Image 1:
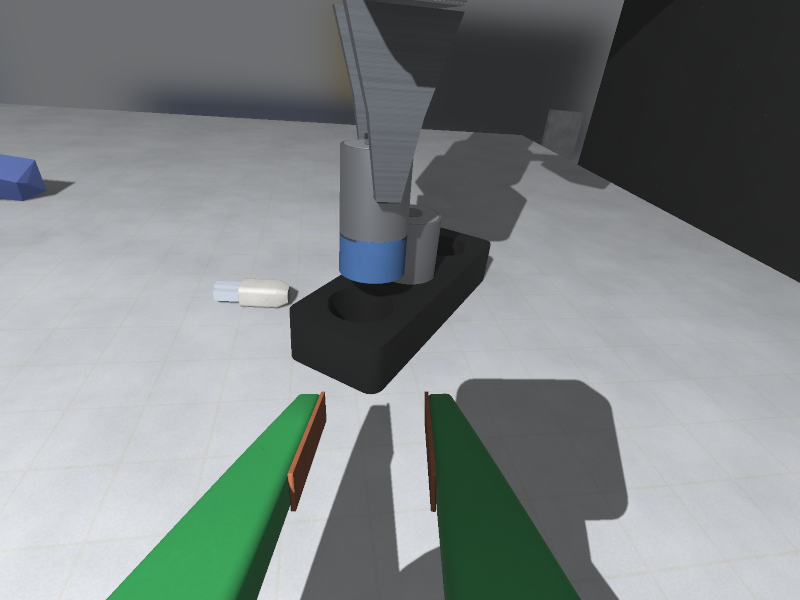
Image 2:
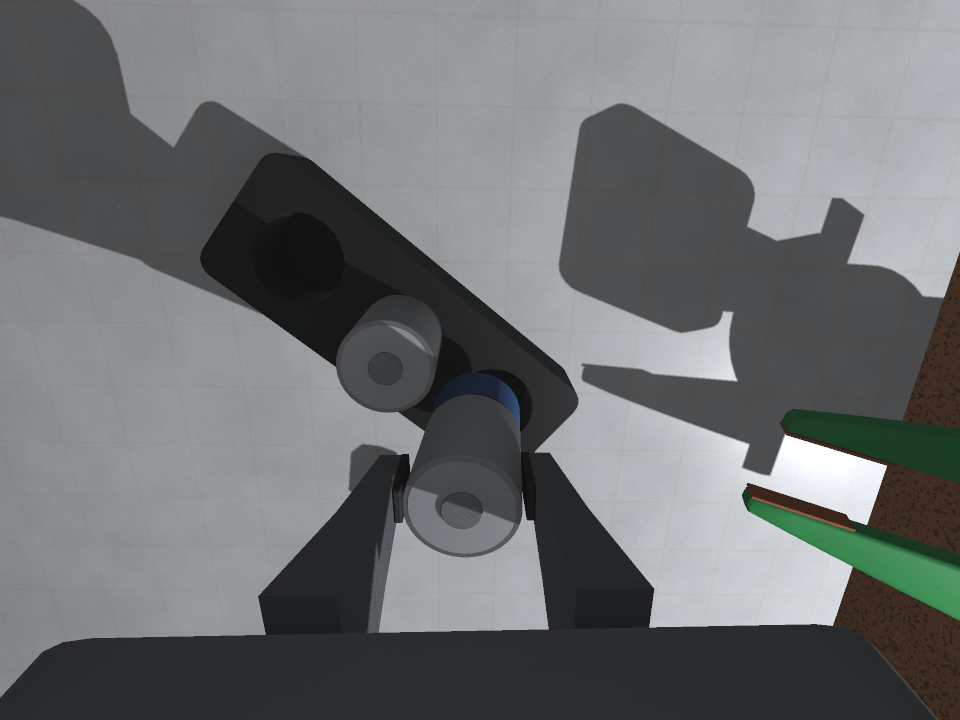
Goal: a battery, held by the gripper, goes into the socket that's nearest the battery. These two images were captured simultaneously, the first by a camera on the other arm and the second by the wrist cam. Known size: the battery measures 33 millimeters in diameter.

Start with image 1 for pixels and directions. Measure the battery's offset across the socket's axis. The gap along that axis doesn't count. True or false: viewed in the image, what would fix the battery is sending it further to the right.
False
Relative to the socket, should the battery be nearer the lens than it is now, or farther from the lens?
Nearer
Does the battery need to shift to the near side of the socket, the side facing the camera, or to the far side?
near
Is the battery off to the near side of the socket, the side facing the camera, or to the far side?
far
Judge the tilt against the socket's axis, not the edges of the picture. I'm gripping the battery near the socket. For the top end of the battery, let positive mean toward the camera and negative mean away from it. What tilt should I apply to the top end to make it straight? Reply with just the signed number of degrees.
4
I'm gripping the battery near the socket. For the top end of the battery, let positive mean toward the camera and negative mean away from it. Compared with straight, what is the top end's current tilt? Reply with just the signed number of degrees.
-4
